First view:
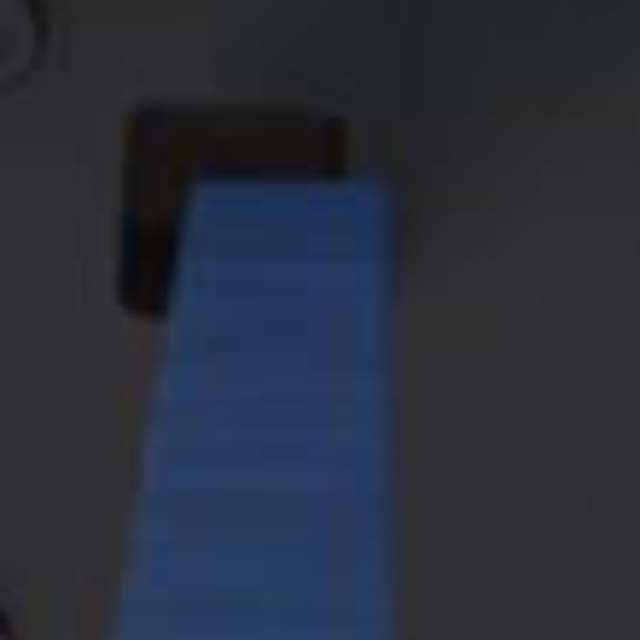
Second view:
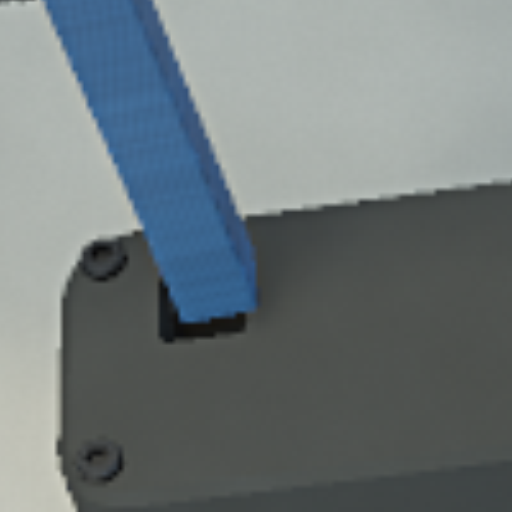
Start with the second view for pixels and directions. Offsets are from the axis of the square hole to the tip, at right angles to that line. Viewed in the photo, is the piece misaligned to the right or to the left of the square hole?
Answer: Right
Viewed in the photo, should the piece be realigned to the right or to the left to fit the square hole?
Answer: Left
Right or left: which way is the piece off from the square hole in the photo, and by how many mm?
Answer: Right, 2.3 mm
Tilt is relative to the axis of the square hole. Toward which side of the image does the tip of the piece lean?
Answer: Right
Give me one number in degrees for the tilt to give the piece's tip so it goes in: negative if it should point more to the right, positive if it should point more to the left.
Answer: +3°
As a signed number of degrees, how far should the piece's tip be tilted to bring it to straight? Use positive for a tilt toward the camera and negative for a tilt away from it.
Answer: +2°
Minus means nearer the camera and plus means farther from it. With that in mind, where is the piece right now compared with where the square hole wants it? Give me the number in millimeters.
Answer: -2.3 mm
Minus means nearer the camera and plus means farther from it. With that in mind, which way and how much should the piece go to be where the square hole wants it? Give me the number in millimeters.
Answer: +2.3 mm
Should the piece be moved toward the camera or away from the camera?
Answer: away from the camera
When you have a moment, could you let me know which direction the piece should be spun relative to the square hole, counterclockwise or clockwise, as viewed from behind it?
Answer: Clockwise
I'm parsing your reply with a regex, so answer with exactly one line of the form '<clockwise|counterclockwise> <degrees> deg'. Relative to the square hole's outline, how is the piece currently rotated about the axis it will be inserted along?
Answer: counterclockwise 4 deg
